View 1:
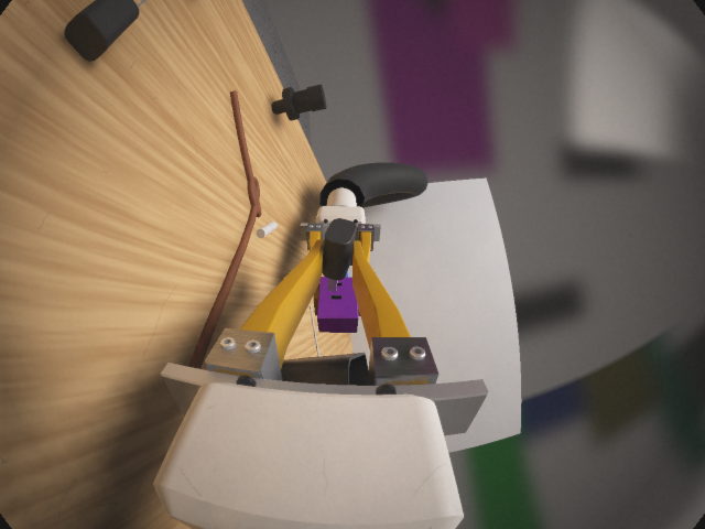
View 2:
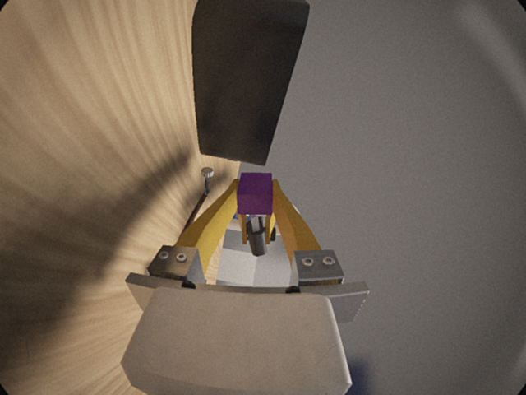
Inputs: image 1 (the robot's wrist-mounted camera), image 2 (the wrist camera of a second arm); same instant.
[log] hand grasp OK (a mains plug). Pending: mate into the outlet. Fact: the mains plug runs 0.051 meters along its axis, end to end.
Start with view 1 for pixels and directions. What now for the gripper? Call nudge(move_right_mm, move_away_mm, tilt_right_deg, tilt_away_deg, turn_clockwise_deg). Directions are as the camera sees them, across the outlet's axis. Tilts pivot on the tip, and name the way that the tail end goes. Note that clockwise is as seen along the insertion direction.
nudge(1.4, 1.0, -5, 1, -16)
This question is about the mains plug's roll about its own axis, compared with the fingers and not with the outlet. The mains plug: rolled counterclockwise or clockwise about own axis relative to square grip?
Clockwise
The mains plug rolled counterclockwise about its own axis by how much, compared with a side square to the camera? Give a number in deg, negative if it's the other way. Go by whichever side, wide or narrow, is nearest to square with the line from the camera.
-12
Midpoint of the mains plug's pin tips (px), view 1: (334, 284)
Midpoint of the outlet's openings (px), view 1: (336, 290)
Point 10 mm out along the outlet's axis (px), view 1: (336, 282)
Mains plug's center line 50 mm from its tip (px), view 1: (341, 231)
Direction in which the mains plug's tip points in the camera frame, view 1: [-0.13, 0.69, 0.71]
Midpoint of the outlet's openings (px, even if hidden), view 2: (254, 205)
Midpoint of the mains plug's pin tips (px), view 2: (252, 212)
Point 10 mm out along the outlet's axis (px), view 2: (254, 214)
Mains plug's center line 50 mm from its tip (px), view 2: (258, 247)
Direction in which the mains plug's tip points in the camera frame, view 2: [-0.08, -0.82, -0.56]
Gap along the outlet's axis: 8.6 mm
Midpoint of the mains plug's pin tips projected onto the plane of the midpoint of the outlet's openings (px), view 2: (252, 204)
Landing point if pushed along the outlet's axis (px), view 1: (334, 291)
